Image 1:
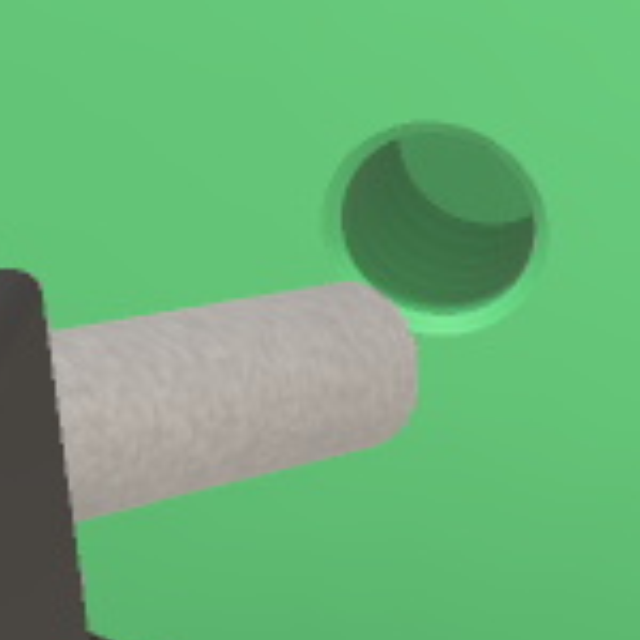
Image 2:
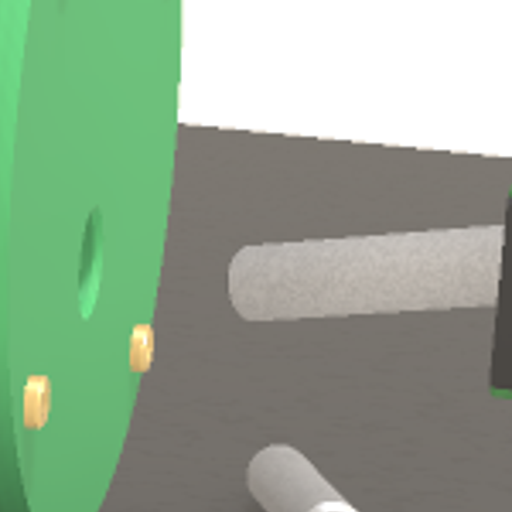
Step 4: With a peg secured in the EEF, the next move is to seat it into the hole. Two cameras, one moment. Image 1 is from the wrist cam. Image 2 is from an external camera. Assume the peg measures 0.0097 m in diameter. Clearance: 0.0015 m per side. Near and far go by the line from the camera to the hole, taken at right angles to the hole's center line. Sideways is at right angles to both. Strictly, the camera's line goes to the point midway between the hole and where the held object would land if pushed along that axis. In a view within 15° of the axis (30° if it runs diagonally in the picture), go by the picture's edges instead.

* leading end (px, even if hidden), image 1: x=366, y=361
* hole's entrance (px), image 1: x=435, y=230
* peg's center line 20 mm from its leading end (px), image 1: x=114, y=415
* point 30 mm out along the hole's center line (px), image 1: x=331, y=410
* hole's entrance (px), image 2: x=91, y=262
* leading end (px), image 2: x=243, y=284
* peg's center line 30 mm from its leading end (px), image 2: x=433, y=270
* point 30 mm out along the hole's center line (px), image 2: x=318, y=282
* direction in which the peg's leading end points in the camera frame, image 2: [-0.73, -0.02, 0.69]
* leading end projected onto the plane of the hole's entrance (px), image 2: x=90, y=270
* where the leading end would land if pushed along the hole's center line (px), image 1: x=432, y=245
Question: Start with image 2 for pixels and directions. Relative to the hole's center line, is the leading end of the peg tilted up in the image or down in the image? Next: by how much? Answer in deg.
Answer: down, 7°
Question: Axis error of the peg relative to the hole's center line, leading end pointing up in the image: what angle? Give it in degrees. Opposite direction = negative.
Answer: -7
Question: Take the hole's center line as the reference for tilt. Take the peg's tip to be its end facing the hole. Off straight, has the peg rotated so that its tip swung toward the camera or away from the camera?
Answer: Away from the camera
